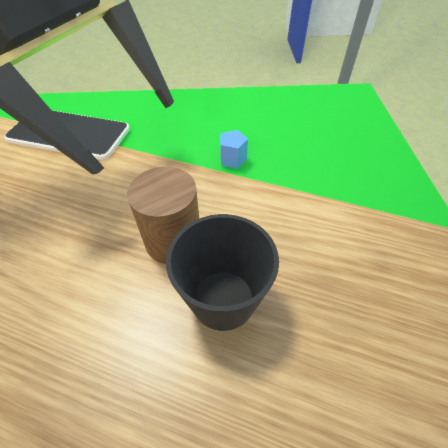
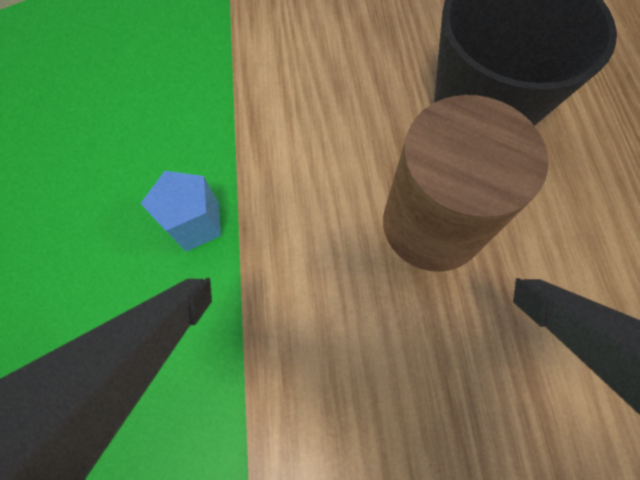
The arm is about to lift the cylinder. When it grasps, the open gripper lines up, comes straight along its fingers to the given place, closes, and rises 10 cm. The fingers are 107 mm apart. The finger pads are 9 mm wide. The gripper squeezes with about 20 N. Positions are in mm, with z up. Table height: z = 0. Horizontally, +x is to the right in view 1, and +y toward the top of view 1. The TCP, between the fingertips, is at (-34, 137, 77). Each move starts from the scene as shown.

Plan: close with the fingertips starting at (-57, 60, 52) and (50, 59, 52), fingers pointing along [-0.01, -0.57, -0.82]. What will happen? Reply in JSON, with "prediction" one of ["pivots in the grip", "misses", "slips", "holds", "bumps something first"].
{"prediction": "holds"}

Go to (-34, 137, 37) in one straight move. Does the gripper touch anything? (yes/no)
no

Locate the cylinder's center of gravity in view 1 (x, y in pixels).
(168, 217)
